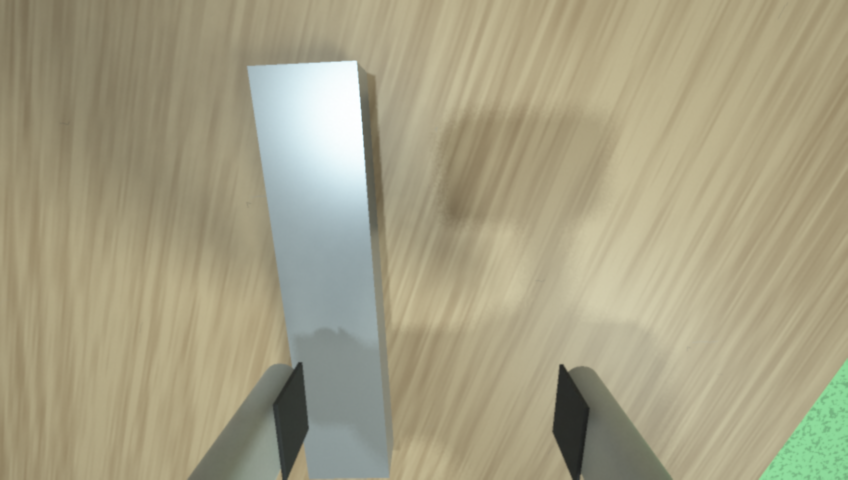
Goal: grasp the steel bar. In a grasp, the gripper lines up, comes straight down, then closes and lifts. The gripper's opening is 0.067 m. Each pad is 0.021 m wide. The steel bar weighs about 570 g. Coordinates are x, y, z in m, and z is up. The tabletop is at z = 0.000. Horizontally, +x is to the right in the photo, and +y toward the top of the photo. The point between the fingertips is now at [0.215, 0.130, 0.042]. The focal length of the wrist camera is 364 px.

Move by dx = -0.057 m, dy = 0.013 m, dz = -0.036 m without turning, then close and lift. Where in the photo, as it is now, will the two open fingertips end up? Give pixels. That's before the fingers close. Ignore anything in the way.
[178, 295] and [364, 296]

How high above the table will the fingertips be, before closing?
0.006 m

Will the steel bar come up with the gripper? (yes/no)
no

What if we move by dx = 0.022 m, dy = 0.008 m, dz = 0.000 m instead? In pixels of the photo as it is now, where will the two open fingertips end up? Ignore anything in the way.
[385, 369] and [642, 372]
